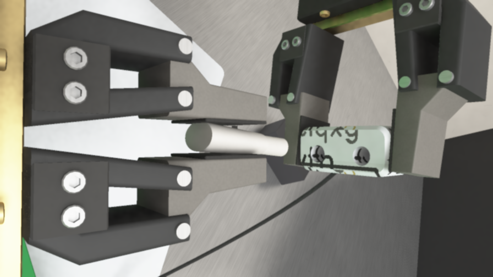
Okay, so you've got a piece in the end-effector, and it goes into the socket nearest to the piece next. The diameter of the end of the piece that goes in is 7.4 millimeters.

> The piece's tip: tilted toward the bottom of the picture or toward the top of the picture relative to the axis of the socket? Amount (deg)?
Down, 6°

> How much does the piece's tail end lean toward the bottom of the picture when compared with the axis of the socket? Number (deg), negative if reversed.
-6

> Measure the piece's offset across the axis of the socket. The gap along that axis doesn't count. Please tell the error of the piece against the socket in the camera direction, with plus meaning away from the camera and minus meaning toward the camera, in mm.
-7.3 mm

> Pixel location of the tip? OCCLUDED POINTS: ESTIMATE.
(282, 147)

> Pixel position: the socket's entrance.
(317, 153)

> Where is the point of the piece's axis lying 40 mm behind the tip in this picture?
(198, 136)

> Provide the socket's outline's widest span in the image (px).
18 px

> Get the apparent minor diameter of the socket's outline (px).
14 px

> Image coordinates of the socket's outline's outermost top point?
(317, 145)

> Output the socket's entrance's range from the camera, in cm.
17.7 cm

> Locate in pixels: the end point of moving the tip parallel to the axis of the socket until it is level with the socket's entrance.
(329, 147)
